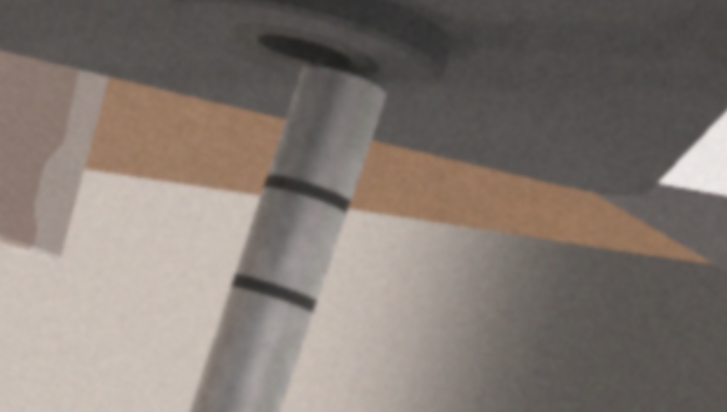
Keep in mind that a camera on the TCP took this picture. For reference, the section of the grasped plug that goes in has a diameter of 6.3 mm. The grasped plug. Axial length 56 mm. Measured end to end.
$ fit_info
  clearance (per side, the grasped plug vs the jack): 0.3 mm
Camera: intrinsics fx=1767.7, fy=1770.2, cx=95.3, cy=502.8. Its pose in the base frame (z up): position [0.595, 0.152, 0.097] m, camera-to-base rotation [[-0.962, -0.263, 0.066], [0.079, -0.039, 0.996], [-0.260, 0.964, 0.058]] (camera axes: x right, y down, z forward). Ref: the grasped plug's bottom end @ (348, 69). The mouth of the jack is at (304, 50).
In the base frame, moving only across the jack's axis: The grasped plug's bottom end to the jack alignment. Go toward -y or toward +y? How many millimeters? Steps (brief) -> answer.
Move to the right ≈ -3.4 mm, along [-1.00, 0.01, 0.00]
Move away from the viewer ≈ -1.4 mm, along [0.01, 1.00, 0.00]
y: -3.4 × 0.01 + -1.4 × 1.0 = -1.4 mm
So: 1.4 mm -y
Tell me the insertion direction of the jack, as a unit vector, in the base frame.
[0.00, 0.00, -1.00]
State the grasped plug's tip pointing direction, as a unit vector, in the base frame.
[-0.05, 0.00, -1.00]
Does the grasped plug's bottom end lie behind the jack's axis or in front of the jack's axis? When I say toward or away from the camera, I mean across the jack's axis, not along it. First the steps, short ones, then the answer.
Tip at (348, 69), jack at (304, 50)
Gap along the axis ≈ 0.3 mm
Pushed straight in, it lands at (349, 65)
Its miss has a component of 4.3 px away from the viewer
Scale that way ≈ 3.04 px/mm
Offset = 4.3 / 3.04 = 1.4 mm
So: Behind
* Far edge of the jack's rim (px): (302, 60)
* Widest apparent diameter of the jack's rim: 98 px
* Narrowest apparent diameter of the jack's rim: 22 px
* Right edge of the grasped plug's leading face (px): (377, 78)
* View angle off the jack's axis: 78°
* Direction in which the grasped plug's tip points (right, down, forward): [0.31, -0.95, -0.06]
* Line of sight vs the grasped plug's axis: 78°
